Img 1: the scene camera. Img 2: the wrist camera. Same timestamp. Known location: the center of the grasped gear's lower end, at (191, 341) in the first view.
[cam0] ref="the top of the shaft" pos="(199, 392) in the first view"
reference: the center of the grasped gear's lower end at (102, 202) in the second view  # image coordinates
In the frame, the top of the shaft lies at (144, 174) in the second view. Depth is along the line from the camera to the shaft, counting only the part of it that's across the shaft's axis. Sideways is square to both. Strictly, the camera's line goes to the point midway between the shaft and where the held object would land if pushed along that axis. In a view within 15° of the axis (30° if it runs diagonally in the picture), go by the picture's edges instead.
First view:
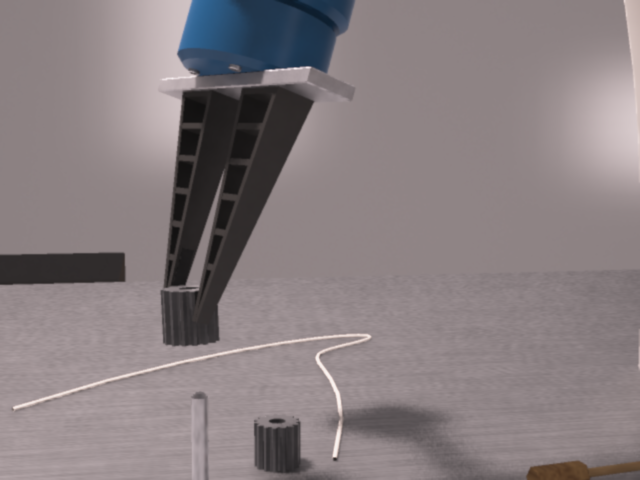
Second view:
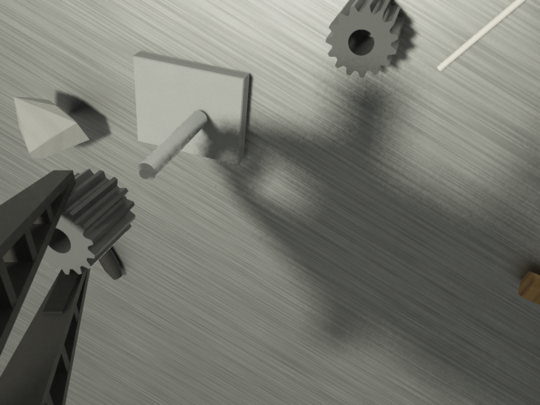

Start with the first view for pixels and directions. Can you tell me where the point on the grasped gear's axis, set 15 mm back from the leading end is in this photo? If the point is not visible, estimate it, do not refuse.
(189, 304)
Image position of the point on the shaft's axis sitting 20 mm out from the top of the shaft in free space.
(199, 345)
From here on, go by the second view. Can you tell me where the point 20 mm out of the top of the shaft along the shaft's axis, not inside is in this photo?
(112, 205)
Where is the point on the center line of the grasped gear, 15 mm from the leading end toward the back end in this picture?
(72, 227)
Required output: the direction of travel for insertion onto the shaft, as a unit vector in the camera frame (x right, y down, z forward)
[0.30, -0.53, 0.80]
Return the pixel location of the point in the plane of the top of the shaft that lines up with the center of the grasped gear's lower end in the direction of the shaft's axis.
(136, 169)
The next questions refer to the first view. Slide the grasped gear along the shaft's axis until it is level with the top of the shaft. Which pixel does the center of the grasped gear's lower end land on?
(192, 393)
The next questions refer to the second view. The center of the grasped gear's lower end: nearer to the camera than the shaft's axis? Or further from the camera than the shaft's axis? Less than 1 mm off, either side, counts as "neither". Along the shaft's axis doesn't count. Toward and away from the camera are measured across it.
neither
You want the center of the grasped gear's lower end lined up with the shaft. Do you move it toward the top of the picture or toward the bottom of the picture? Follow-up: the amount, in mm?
3 mm down
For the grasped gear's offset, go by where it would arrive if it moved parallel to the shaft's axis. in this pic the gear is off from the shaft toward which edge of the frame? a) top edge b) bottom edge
a
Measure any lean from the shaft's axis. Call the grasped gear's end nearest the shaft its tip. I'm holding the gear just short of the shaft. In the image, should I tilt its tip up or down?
Up
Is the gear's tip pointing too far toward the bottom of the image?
Yes
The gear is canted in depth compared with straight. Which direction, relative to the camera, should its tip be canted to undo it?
Toward the camera
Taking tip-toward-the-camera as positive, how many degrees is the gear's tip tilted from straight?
-2 degrees
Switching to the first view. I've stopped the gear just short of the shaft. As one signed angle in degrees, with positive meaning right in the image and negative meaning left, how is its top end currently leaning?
-2°
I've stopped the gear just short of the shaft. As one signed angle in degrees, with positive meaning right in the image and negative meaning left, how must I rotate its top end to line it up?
2°
